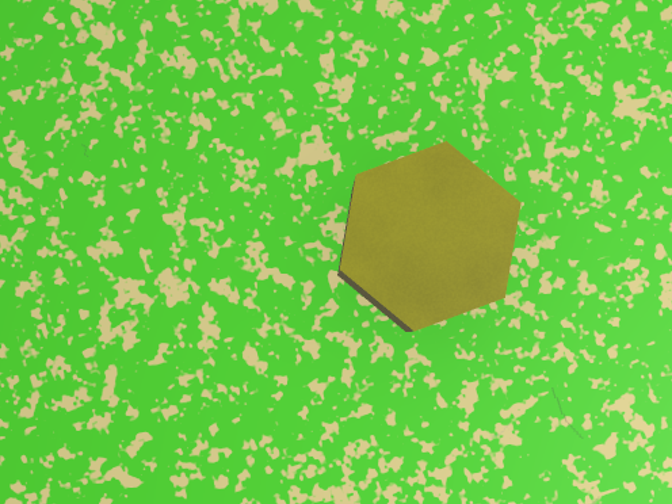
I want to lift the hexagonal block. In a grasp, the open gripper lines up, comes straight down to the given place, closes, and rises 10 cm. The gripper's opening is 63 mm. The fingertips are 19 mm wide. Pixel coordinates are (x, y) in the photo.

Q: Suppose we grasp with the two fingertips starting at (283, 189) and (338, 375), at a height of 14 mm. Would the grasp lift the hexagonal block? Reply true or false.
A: false
